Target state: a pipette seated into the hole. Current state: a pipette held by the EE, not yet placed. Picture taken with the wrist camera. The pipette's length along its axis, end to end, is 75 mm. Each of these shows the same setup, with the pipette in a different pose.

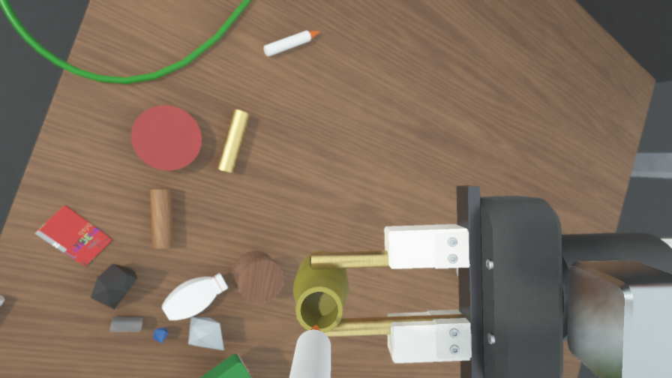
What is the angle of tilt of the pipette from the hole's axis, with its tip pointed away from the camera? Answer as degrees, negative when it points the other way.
0

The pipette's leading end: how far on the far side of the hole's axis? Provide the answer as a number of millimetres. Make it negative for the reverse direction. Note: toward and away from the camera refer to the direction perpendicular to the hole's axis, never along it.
1

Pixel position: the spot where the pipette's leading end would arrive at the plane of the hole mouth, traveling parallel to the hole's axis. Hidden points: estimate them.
(317, 312)

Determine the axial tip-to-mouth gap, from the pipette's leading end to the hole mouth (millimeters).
17 mm

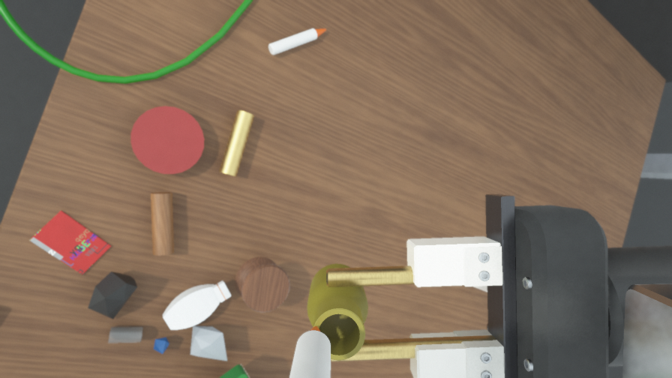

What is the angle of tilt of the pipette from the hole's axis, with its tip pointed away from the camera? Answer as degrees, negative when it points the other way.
0

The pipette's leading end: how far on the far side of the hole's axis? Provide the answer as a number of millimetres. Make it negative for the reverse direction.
-2

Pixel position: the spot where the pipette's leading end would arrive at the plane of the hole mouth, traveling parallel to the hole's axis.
(315, 328)

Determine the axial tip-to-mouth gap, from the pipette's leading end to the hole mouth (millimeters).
0 mm

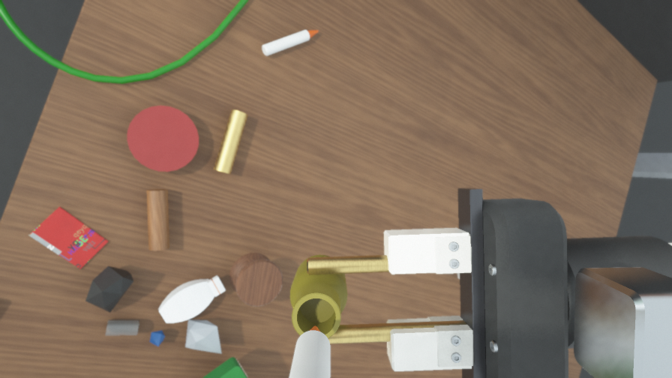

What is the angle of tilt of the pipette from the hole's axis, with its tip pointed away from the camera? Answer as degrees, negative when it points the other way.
0

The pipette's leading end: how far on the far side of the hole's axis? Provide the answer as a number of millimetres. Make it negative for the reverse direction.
0

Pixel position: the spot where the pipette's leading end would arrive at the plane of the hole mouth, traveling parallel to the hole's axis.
(316, 317)

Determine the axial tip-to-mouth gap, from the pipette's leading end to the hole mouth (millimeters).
12 mm

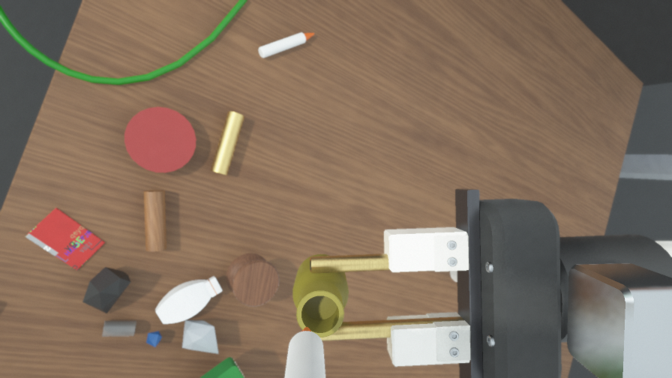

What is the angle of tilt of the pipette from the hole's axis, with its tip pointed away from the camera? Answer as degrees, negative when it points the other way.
0

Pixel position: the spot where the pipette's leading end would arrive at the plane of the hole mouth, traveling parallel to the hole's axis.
(308, 314)

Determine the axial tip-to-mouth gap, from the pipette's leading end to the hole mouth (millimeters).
17 mm

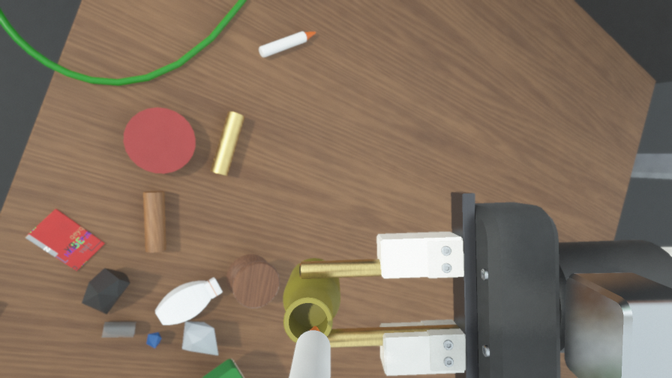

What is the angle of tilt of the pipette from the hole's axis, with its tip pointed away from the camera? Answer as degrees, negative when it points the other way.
0

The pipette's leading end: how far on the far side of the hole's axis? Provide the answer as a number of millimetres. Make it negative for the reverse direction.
-2

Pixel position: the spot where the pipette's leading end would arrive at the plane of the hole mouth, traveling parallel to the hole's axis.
(316, 317)

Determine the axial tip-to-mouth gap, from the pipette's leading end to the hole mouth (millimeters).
12 mm

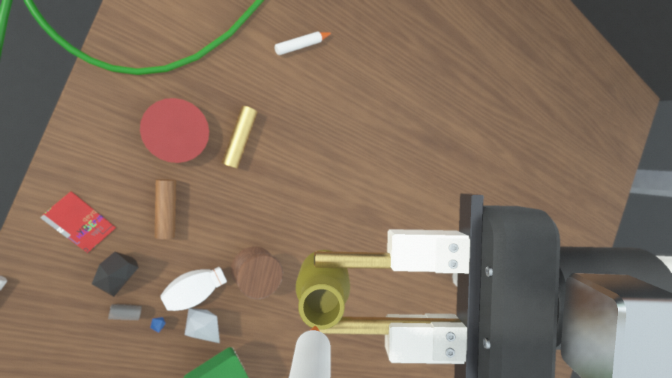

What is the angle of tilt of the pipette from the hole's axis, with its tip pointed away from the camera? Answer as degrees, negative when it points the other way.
0

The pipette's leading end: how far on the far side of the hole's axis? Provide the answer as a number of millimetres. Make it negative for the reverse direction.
1

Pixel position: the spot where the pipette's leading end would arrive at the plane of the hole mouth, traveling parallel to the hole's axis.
(317, 309)

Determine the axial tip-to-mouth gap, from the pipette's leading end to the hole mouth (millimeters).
22 mm

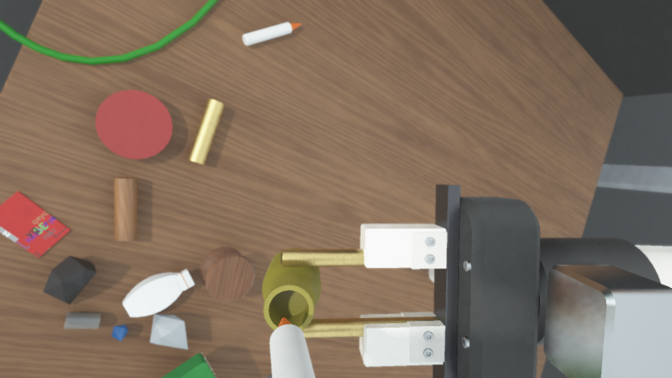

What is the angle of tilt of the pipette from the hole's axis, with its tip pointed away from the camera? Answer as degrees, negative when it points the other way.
-3

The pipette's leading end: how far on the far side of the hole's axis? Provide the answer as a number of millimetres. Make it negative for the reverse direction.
1

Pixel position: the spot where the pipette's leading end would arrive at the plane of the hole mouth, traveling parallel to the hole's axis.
(285, 312)

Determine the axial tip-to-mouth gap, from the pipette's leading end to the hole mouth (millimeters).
8 mm

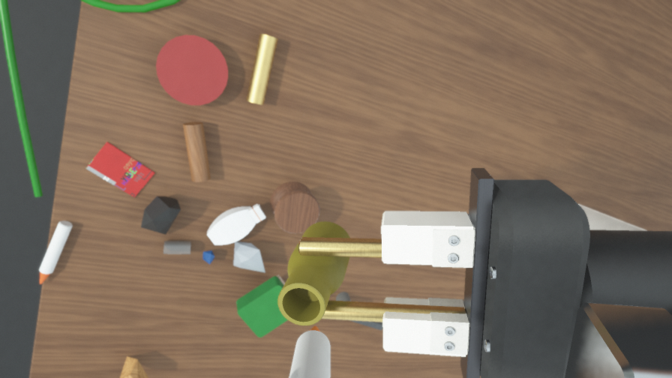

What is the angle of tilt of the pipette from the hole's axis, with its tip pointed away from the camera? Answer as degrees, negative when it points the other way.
18

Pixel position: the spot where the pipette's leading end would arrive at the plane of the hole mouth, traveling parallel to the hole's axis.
(320, 310)

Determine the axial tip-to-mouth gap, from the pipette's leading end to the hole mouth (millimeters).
12 mm
